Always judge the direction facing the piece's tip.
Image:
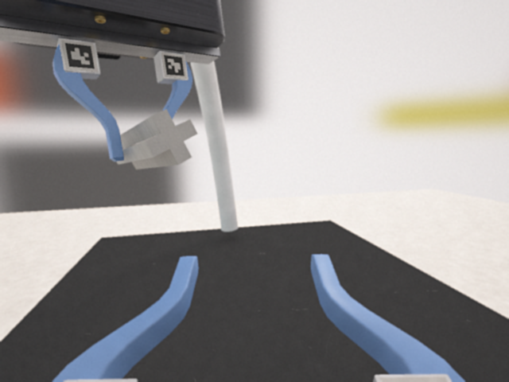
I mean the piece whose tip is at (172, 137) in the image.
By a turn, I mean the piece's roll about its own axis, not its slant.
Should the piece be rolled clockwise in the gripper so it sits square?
yes
